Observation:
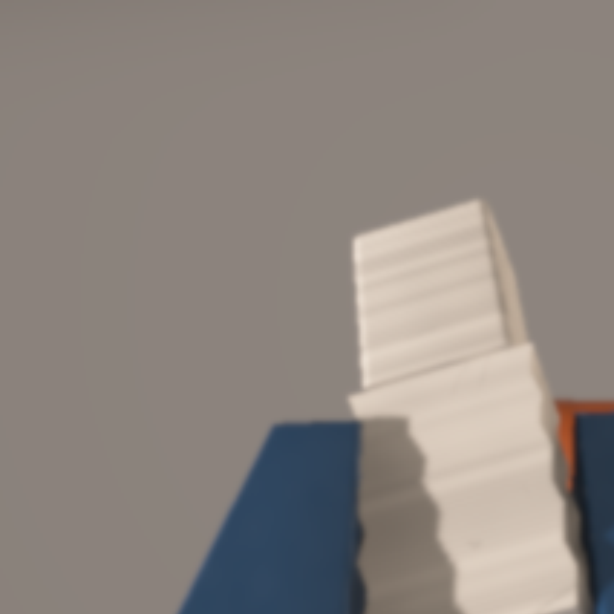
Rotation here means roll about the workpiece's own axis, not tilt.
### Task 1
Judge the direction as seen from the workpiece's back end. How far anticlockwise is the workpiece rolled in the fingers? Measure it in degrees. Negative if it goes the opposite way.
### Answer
16
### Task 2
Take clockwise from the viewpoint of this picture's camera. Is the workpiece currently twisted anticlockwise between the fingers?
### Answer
yes
